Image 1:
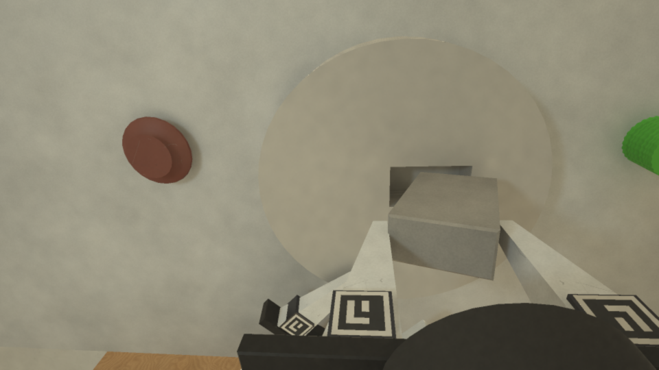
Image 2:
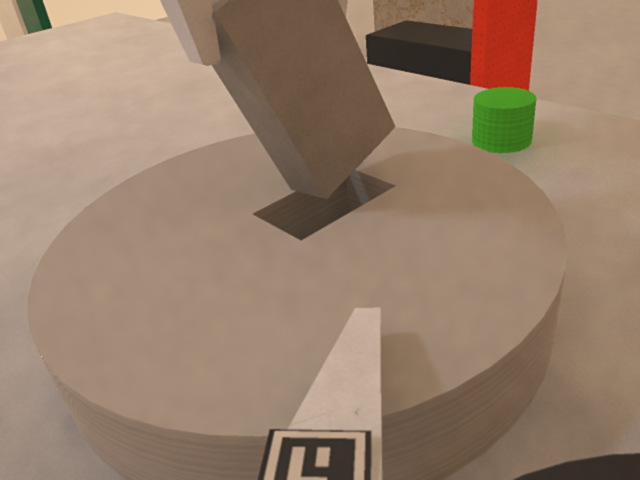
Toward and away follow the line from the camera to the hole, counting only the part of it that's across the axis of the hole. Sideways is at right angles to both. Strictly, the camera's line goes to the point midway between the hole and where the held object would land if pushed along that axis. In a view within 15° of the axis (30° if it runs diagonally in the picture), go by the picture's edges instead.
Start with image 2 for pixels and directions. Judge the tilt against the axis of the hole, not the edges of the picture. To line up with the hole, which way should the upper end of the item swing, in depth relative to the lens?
Away from the lens
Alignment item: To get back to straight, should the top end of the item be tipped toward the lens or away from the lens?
The top end should be tipped 6° away from the lens.
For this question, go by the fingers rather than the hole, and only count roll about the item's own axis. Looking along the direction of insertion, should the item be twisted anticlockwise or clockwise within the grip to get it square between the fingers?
anticlockwise
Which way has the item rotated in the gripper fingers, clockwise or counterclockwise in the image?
Clockwise
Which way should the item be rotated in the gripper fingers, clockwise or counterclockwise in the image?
Counterclockwise
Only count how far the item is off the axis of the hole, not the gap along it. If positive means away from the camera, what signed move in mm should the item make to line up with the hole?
-9.6 mm
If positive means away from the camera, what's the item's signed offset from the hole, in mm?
+9.6 mm
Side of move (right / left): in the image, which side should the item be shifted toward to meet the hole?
Left
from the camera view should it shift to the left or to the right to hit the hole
to the left
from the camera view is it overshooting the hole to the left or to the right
to the right
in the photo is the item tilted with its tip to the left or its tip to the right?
right
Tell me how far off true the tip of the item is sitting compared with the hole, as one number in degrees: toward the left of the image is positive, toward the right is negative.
-20°
